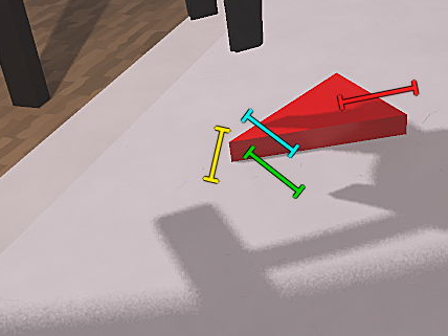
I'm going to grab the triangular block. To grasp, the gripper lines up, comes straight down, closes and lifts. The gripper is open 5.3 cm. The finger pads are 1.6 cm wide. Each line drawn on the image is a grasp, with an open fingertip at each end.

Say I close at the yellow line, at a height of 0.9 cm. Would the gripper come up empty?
Yes
